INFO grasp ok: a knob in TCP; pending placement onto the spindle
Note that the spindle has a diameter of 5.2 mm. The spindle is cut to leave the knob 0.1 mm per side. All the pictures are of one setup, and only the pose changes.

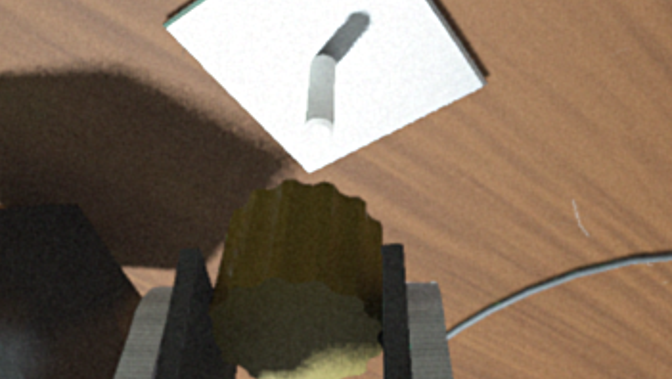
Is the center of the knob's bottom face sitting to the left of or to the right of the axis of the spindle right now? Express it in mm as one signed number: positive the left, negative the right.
1

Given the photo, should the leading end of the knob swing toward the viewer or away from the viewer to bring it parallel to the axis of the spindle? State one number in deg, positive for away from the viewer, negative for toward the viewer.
-6

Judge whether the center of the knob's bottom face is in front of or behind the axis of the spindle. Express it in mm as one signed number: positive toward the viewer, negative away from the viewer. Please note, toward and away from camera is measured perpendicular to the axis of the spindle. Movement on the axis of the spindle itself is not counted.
9

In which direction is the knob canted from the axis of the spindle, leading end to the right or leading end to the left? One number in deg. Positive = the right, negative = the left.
2
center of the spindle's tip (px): (319, 133)
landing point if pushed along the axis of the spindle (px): (315, 88)

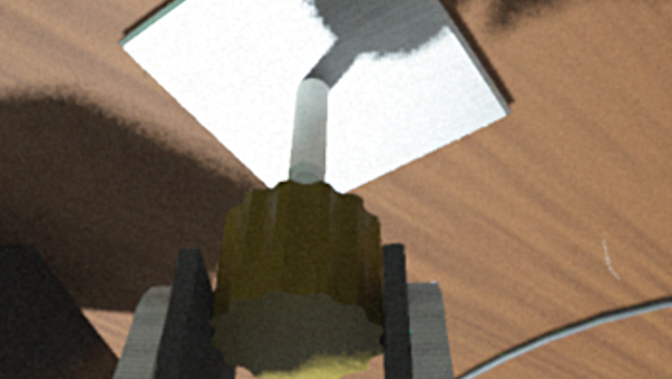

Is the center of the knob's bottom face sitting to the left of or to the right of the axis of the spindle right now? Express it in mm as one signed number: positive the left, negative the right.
0

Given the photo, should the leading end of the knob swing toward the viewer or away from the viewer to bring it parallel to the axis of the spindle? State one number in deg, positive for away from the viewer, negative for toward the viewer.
0

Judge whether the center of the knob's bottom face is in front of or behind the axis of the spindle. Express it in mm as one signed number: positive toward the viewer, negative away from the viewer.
0

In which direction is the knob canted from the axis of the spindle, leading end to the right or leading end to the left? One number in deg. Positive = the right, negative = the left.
0
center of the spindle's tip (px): (306, 181)
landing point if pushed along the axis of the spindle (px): (306, 181)

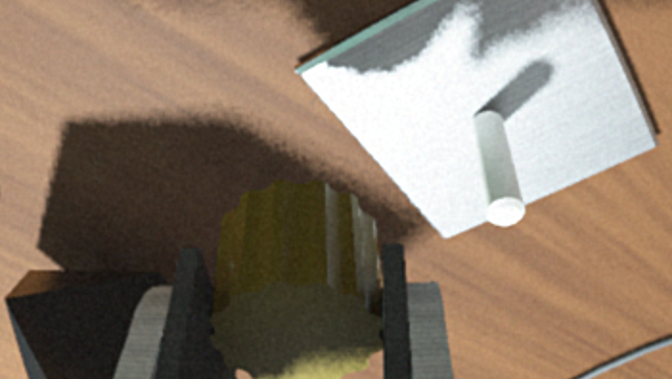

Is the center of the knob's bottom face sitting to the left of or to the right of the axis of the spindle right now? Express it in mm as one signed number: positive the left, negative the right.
27

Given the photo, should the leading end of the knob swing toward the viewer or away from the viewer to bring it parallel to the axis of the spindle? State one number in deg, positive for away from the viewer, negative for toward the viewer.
-4

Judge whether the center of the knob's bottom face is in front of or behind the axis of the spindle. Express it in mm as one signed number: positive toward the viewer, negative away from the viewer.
6

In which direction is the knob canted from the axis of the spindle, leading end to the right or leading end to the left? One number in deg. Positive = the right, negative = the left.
-3
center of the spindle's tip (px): (506, 216)
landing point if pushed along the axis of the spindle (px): (301, 198)

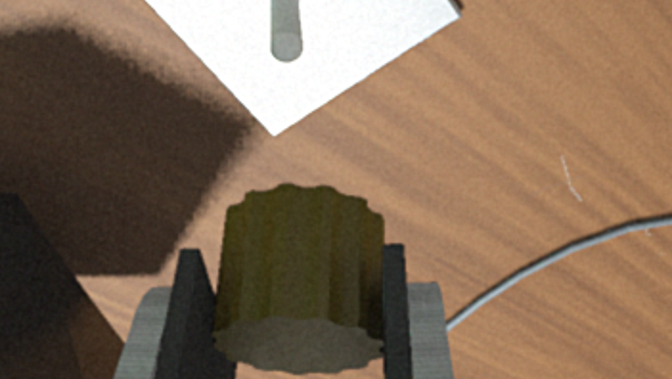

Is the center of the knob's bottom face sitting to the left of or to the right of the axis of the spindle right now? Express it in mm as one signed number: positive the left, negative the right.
-1

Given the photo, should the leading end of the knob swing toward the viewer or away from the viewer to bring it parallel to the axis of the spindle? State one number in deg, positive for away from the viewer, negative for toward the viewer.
19

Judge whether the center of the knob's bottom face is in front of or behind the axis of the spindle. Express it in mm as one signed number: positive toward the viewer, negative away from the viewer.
-9

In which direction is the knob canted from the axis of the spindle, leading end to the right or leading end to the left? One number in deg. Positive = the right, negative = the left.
6
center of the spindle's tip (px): (286, 50)
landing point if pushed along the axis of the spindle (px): (295, 102)

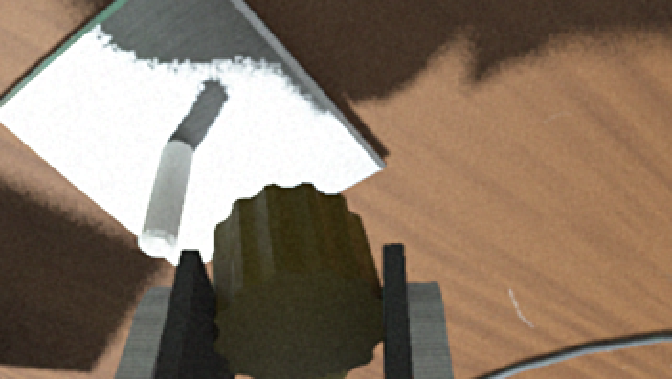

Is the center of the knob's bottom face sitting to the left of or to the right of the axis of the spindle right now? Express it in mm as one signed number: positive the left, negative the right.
-16

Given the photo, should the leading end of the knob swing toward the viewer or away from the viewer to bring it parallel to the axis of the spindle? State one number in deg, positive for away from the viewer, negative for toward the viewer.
-9

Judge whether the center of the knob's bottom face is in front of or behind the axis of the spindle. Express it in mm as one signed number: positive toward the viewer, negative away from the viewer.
6

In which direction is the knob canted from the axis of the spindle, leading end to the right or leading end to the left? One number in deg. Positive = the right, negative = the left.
-5
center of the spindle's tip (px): (157, 247)
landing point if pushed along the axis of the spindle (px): (288, 233)

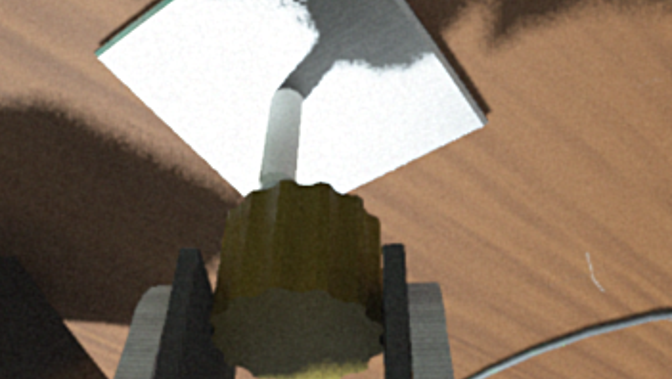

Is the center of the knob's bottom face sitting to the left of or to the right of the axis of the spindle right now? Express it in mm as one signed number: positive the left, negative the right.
-4

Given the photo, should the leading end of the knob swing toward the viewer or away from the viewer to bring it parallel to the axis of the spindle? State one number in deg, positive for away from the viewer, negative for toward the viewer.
0

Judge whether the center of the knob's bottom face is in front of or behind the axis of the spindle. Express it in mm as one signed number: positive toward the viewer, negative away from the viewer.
1

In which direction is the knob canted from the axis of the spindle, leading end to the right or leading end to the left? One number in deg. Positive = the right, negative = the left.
0
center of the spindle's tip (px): (276, 190)
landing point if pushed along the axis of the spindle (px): (306, 190)

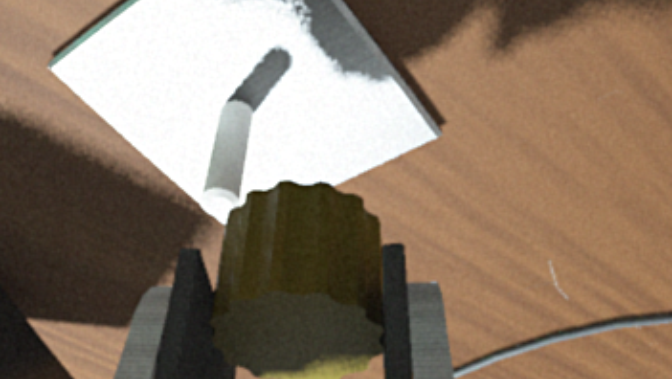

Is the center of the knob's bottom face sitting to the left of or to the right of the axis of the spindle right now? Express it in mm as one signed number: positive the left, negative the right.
-11

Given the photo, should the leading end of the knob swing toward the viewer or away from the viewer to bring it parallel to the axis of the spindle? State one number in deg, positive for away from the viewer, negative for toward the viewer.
0

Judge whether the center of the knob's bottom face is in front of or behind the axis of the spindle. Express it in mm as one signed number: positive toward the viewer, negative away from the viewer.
4

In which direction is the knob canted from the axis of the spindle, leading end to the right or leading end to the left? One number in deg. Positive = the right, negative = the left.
0
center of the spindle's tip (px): (219, 207)
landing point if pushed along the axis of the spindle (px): (305, 199)

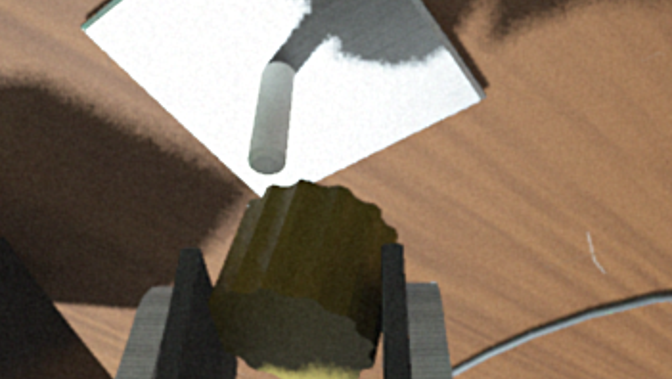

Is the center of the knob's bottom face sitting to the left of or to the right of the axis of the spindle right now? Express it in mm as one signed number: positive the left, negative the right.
-7

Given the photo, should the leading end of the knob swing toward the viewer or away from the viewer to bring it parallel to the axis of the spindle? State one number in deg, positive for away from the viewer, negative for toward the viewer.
2

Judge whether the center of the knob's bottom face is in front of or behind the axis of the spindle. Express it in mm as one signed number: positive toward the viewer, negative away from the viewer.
-3

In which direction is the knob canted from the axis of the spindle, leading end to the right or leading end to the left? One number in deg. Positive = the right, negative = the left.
11
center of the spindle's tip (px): (266, 165)
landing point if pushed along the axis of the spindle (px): (322, 187)
